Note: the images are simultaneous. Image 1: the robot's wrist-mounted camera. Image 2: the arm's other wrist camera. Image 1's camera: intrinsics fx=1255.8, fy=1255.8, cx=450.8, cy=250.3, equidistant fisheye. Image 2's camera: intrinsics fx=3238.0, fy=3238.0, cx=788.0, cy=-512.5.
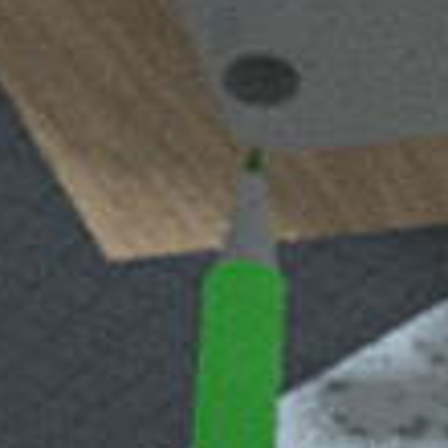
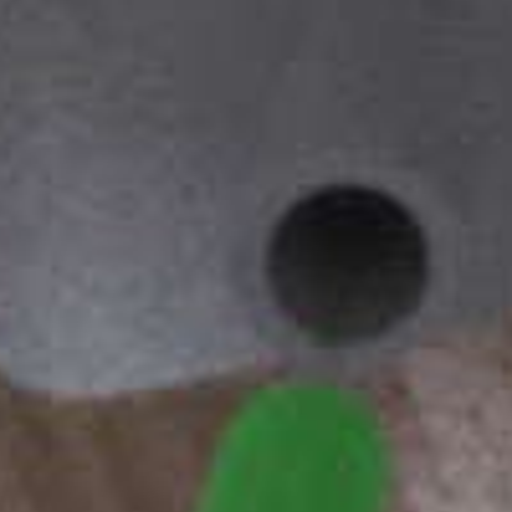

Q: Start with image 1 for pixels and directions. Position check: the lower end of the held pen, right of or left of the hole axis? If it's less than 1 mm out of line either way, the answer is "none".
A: none
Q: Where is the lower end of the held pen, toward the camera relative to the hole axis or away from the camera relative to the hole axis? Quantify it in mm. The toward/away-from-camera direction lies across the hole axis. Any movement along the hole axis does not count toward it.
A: toward, 1 mm
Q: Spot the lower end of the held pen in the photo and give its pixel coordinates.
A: (255, 147)
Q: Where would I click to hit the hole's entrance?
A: (261, 81)
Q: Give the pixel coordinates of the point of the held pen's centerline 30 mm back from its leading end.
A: (238, 387)
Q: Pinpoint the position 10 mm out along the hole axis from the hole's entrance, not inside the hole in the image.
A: (256, 147)
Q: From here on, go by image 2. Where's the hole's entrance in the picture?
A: (347, 263)
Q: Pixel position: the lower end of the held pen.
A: (332, 337)
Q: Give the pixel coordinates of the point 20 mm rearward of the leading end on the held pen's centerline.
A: (298, 485)
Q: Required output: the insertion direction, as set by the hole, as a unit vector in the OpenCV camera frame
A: [-0.06, -0.08, 1.00]
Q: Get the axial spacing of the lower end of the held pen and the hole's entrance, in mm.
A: 10 mm
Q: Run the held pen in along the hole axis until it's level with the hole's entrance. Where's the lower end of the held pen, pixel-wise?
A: (348, 273)
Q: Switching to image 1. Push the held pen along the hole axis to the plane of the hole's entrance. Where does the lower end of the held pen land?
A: (261, 77)
